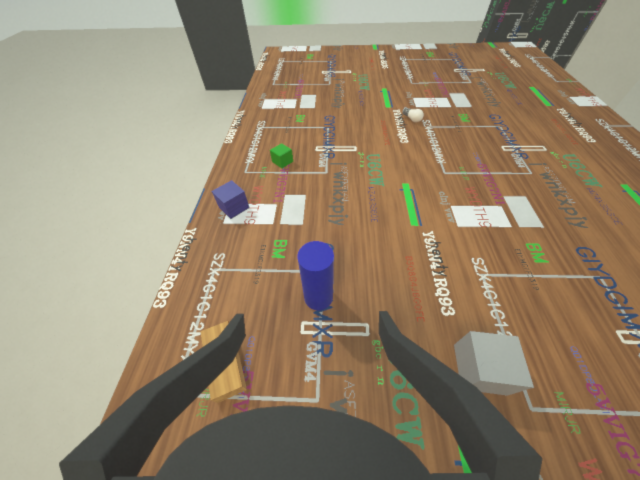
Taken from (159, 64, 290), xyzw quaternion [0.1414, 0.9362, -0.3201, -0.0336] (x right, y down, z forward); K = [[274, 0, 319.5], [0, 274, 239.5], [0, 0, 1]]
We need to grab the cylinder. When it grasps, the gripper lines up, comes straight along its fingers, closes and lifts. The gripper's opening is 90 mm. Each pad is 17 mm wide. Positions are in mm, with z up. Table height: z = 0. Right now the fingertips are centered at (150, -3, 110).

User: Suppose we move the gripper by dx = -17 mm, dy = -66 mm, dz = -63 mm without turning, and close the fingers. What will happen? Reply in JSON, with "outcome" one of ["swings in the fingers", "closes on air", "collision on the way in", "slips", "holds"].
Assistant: {"outcome": "holds"}
